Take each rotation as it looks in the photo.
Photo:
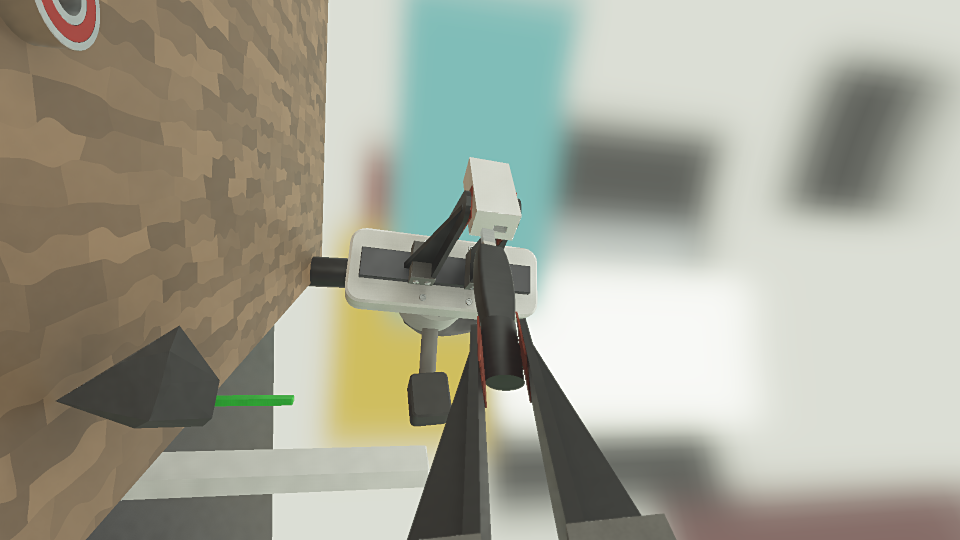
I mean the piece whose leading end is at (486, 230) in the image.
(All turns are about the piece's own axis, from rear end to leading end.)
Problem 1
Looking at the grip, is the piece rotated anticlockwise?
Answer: No
